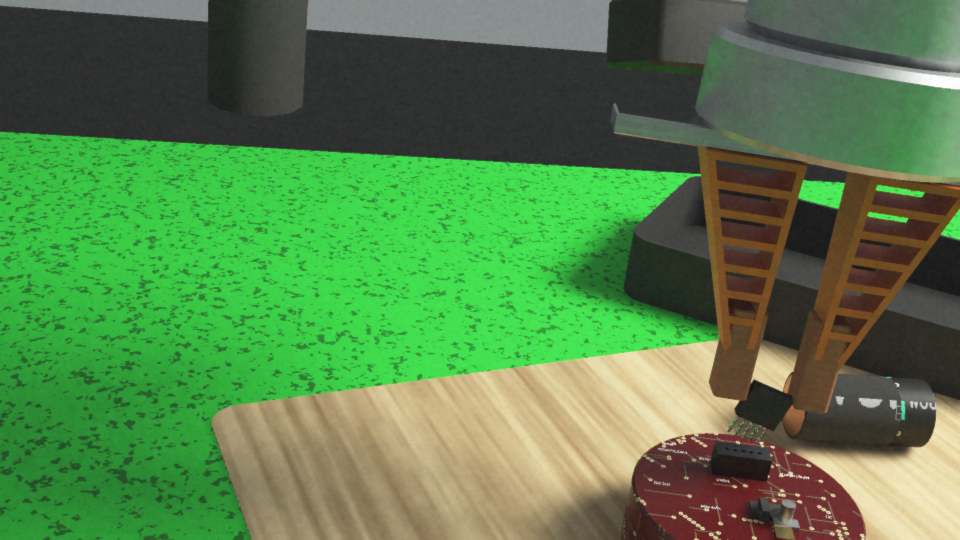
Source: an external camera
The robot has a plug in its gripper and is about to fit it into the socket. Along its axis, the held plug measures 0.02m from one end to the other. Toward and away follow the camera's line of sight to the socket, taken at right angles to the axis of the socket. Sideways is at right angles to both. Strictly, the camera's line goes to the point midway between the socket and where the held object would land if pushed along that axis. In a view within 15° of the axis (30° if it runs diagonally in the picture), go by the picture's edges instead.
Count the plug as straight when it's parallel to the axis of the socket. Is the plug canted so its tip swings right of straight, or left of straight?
Left
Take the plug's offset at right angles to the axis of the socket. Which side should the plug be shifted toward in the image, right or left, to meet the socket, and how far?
Right, 1.4 mm
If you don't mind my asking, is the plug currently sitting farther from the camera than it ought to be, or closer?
farther
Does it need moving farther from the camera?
No.
